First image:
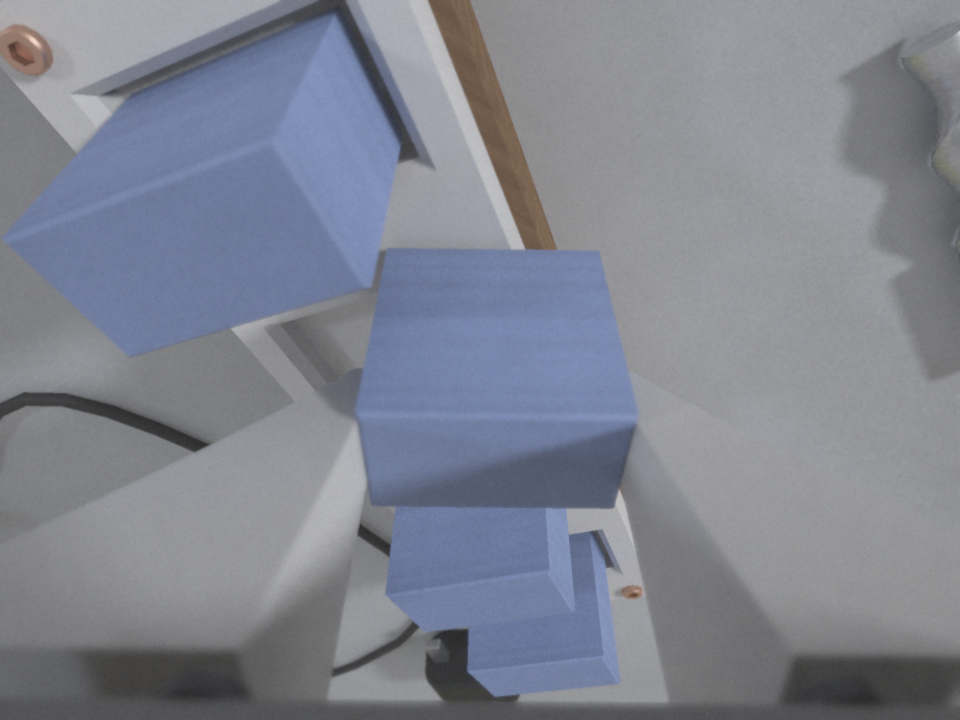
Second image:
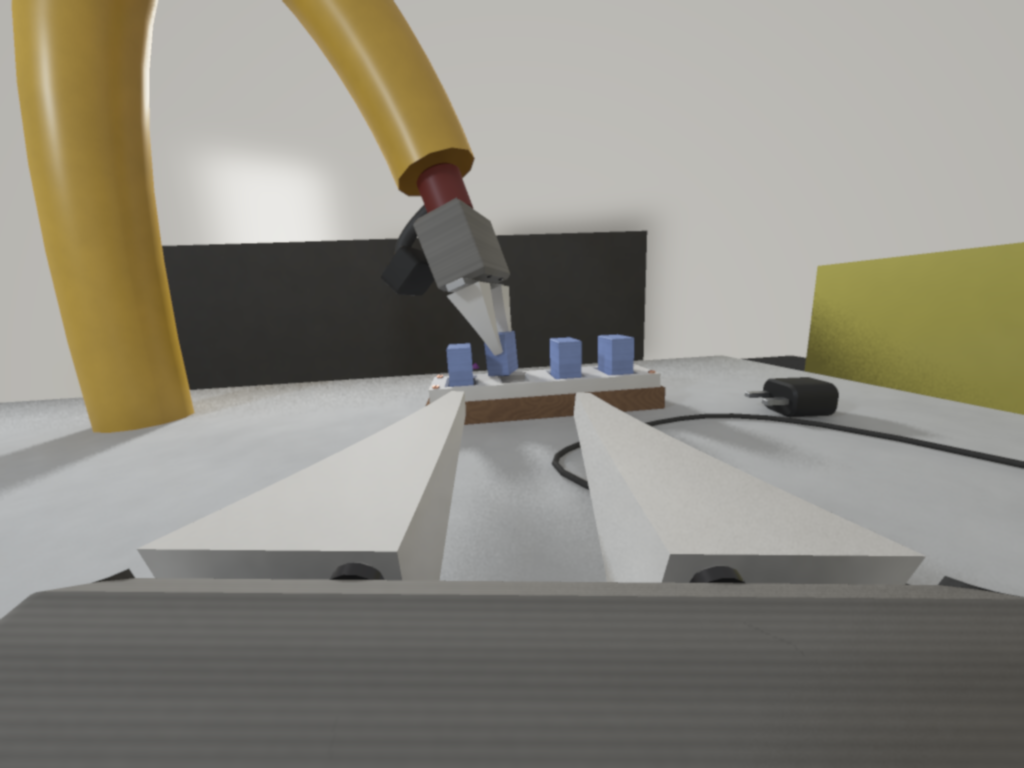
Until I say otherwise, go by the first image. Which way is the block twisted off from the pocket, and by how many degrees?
Clockwise, 21.2°

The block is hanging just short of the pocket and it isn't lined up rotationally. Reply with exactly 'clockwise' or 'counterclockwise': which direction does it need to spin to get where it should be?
counterclockwise

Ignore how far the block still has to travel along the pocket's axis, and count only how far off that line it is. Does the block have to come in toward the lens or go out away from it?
out

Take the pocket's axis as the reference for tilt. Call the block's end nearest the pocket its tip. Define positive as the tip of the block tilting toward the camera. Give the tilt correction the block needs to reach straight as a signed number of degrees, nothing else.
3.3

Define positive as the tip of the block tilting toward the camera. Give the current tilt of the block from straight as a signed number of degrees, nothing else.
-3.3

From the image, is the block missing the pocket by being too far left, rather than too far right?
No

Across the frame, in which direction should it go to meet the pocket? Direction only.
left

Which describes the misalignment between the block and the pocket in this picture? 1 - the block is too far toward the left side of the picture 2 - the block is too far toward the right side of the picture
2
